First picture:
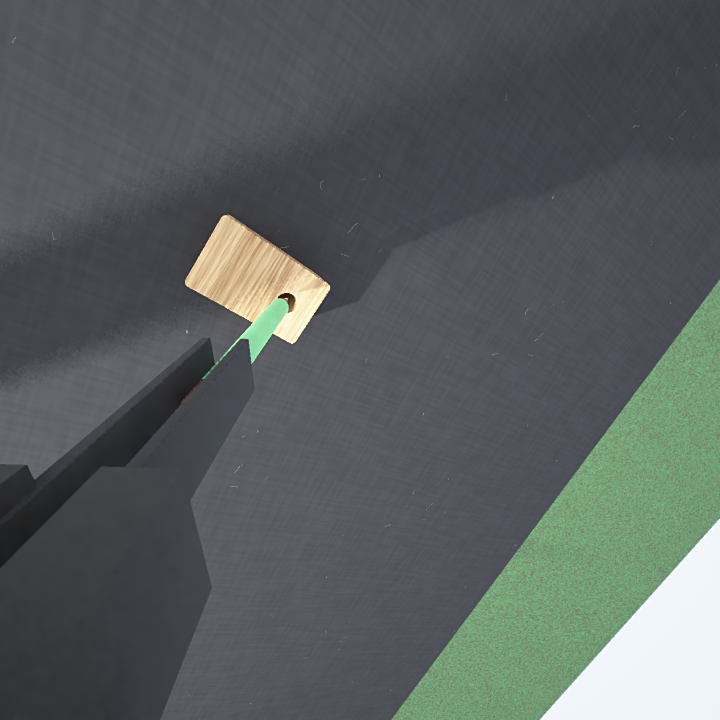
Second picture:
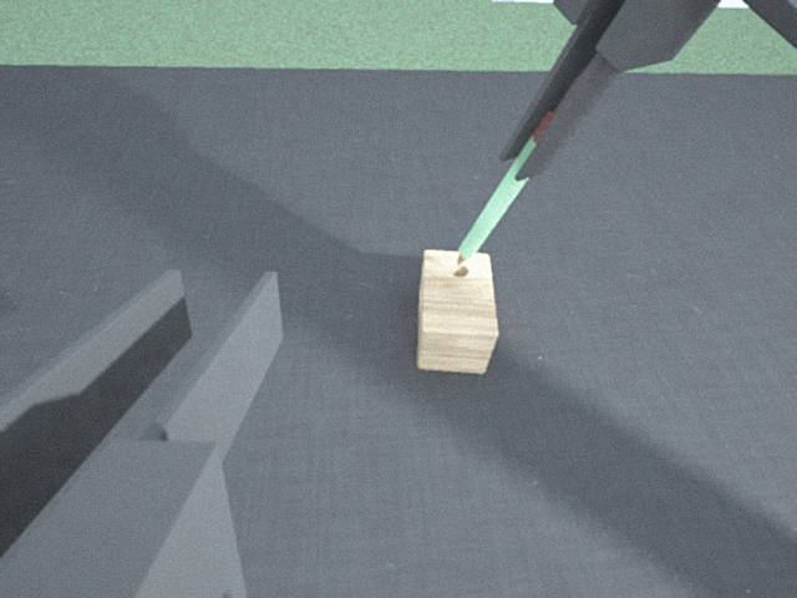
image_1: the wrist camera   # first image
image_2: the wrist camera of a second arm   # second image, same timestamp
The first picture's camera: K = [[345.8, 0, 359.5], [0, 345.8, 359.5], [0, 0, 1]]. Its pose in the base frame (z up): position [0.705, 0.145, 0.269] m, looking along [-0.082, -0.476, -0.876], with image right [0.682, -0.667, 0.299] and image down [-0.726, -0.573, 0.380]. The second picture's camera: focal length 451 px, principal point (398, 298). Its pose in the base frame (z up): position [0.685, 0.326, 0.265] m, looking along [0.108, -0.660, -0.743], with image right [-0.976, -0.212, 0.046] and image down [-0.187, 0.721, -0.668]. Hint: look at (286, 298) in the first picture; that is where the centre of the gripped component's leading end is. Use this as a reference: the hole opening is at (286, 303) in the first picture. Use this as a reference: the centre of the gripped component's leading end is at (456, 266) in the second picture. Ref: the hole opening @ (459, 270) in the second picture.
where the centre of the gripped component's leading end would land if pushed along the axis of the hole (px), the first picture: (285, 296)
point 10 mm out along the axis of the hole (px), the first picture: (288, 306)
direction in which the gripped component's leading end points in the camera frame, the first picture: [0.01, -0.42, 0.91]
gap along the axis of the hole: 6.3 mm

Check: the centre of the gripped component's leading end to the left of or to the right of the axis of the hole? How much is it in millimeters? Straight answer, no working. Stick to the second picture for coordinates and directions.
2.7 mm left

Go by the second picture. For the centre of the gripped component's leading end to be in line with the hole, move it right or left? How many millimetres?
2.7 mm right
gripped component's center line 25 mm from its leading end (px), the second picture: (469, 246)
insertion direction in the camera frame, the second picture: [-0.05, 0.67, 0.74]

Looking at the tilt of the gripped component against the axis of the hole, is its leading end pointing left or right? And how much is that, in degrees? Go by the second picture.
13.9 deg left

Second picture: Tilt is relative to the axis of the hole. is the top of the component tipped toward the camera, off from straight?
yes
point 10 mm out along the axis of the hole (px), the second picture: (461, 259)
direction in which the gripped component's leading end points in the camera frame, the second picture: [-0.23, 0.45, 0.86]

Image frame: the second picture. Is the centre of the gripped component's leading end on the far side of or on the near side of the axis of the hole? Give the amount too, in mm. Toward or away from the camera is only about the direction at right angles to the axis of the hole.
3.7 mm to the near side
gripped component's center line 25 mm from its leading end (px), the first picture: (277, 309)
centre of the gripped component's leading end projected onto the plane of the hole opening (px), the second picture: (455, 272)
